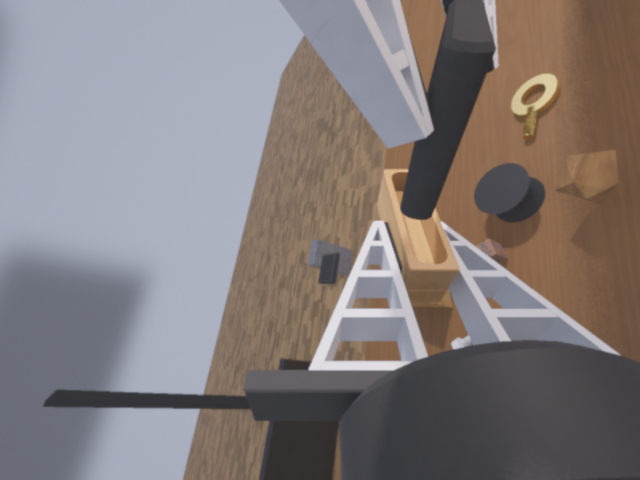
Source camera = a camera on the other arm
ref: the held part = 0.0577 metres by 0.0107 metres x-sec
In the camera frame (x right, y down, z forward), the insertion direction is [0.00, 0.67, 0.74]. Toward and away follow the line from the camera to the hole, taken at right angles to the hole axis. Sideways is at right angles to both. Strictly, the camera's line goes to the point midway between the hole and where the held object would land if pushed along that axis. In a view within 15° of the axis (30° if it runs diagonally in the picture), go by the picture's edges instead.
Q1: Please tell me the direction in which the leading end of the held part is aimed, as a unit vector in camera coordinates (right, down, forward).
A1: [0.01, 0.68, 0.73]

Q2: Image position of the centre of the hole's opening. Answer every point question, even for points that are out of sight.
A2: (415, 210)

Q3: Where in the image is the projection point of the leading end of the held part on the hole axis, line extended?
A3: (429, 169)

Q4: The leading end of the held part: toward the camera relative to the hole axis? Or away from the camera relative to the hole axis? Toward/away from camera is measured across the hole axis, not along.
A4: toward

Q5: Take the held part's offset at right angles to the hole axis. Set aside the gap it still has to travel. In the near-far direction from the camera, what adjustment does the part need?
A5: Move it farther from the camera.

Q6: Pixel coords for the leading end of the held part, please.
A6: (421, 173)

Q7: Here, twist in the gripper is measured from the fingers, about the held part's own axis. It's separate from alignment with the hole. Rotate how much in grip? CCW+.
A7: -18.1°

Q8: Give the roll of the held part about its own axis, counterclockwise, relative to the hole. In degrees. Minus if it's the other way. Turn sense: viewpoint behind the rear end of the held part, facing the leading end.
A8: -18.7

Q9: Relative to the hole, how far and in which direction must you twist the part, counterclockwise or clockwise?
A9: Twist it 18.7° counterclockwise.

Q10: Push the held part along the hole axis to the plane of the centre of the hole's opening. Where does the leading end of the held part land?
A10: (408, 215)

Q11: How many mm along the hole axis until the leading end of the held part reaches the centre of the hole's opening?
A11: 22 mm

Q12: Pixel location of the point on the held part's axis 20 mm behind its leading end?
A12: (436, 123)

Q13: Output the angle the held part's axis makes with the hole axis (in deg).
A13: 0.5
